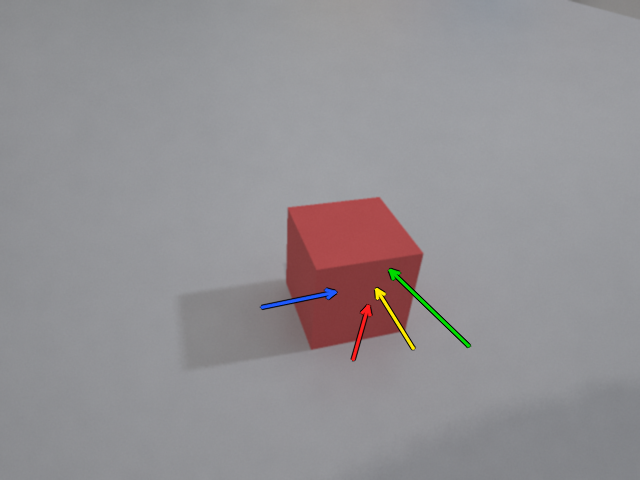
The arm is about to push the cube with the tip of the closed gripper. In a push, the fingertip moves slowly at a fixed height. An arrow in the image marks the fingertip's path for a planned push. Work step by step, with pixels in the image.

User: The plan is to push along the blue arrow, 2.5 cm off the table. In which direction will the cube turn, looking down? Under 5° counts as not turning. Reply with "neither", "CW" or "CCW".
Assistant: Center of mass: (346, 269)
Path: (262, 307) to (335, 292)
Looking along the push, its line passes 1.7 cm right of the center of mass.
Pushing on the right turns it counterclockwise.
Answer: CCW
